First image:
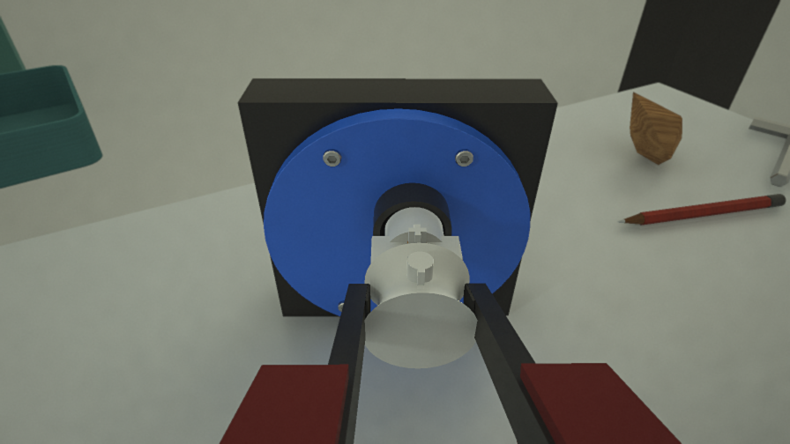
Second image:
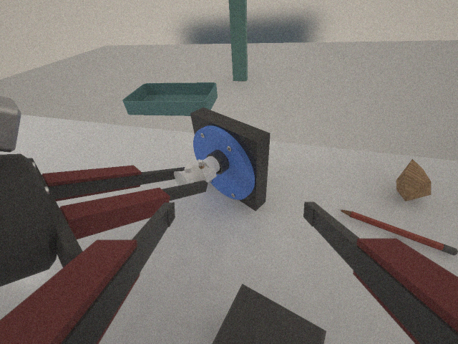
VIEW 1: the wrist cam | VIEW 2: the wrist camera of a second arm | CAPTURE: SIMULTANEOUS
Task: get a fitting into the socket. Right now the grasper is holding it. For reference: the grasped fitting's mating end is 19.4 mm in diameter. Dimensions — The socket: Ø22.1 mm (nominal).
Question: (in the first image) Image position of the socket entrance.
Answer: (412, 233)
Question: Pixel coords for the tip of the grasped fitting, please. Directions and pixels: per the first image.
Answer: (413, 229)
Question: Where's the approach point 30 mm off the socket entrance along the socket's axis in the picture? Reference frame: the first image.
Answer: (416, 299)
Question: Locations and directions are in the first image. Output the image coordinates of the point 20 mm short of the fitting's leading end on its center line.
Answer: (416, 270)
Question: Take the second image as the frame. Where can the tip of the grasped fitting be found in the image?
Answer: (214, 163)
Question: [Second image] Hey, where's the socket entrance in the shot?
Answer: (214, 164)
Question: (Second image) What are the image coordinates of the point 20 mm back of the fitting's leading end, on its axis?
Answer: (200, 172)
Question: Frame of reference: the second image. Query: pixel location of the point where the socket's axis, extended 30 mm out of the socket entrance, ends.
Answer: (193, 178)
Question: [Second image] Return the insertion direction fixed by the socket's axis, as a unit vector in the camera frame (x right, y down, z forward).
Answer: [0.69, -0.51, 0.51]
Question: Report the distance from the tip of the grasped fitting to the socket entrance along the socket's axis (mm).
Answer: 0.2
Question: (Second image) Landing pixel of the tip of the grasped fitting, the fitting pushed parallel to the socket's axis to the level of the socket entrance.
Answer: (214, 163)
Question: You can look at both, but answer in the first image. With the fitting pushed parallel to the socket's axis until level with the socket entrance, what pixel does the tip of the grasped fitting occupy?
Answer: (413, 229)
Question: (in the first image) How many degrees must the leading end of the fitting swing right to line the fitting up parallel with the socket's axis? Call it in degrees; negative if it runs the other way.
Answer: 0
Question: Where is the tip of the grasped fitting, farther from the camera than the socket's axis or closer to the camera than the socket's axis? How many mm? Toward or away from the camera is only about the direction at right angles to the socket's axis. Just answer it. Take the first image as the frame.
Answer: 2.0 mm closer
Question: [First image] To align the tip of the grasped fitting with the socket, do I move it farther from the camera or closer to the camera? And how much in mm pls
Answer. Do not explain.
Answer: 2.0 mm farther
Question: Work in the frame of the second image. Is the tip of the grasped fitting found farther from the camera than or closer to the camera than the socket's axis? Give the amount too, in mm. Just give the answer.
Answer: 1.6 mm closer
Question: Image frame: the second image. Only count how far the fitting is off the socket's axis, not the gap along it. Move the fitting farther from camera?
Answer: Yes
